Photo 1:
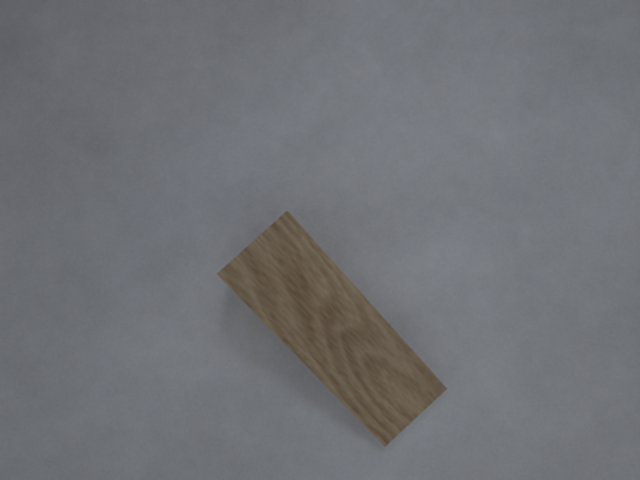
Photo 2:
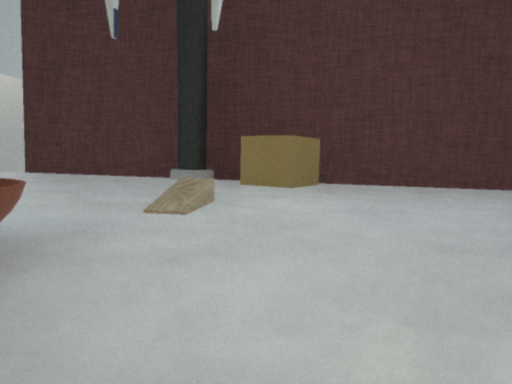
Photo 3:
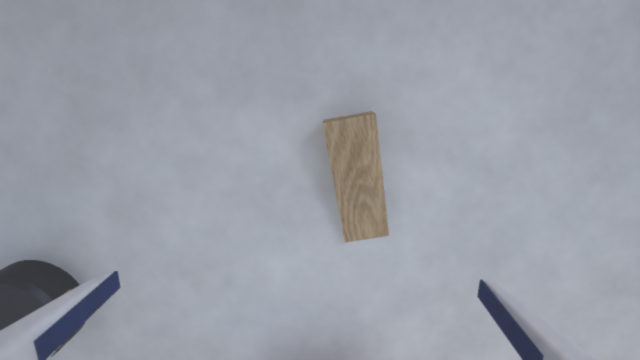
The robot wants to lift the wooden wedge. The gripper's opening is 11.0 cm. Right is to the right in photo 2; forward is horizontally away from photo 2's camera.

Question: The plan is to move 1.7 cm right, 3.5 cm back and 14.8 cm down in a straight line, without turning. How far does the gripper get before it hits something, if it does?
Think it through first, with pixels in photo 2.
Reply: Path of the gripper's tip: [162, 34] to [170, 182]
Height above the table: 17.2 cm to 2.4 cm
Nothing is in the way.
Answer: All the way
